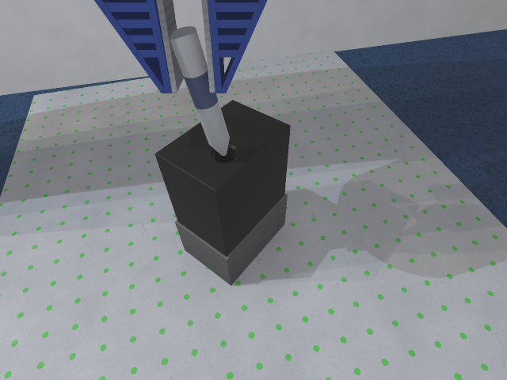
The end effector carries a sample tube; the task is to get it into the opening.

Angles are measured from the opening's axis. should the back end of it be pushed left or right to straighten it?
right

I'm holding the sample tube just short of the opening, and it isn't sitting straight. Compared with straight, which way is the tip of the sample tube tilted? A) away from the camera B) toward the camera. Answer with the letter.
B

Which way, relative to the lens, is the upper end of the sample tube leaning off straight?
Away from the lens

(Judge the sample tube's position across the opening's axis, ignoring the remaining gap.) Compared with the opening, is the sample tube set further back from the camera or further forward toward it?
Further forward

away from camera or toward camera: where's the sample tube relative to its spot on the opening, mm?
toward camera, 2.4 mm

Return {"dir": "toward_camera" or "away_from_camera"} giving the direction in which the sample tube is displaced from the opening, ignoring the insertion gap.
{"dir": "toward_camera"}
